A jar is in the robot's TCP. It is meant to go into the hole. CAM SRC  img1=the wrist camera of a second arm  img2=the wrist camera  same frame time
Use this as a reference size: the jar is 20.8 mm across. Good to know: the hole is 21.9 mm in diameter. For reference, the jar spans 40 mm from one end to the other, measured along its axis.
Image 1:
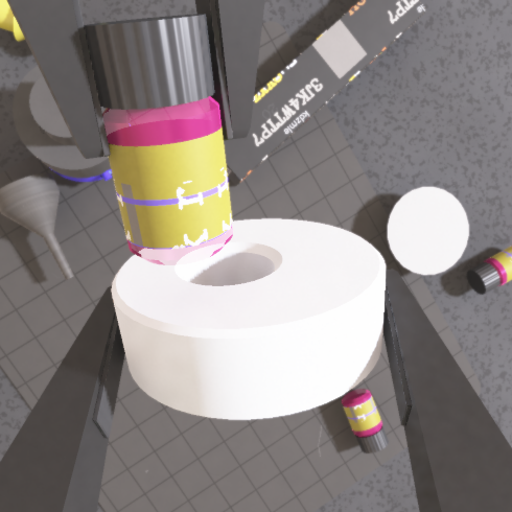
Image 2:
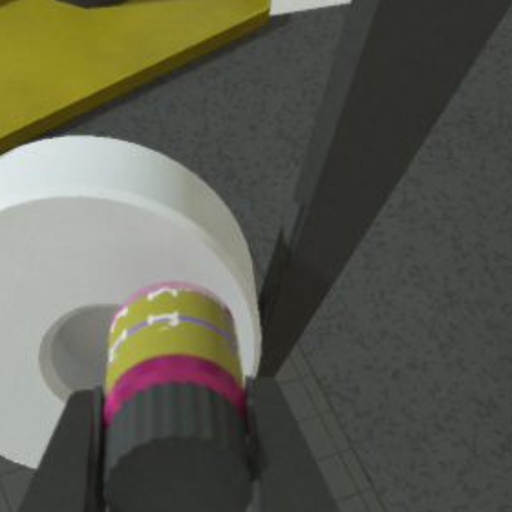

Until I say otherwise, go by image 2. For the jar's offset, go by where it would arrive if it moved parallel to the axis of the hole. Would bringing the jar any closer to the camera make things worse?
Yes

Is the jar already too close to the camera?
Yes

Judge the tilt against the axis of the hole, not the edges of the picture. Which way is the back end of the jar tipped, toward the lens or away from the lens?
Toward the lens

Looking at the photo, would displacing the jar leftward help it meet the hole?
Yes
